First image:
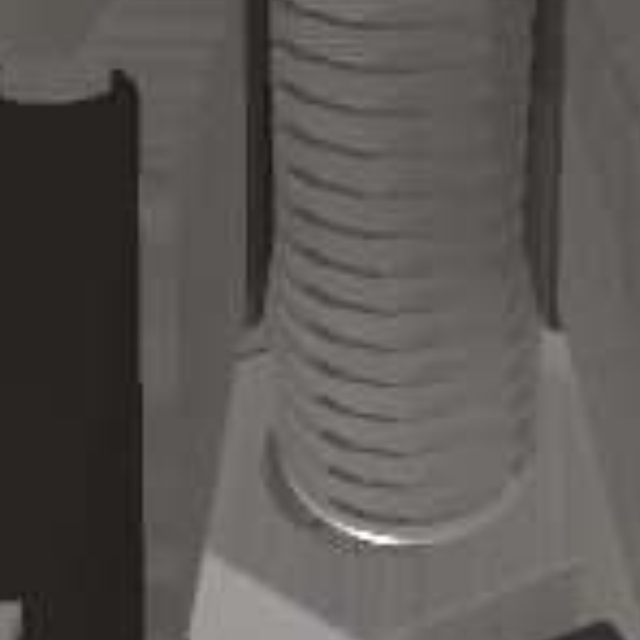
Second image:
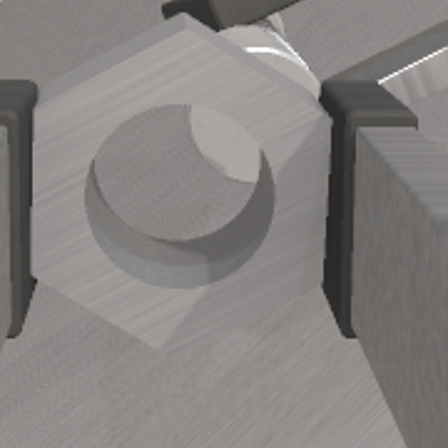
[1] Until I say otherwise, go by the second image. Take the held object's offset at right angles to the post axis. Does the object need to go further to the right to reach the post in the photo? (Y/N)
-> Y
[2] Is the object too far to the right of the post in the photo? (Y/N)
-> N
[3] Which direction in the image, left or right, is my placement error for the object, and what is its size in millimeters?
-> Left, 11 mm
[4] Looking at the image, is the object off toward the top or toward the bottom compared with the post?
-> It's off toward the bottom of the image.
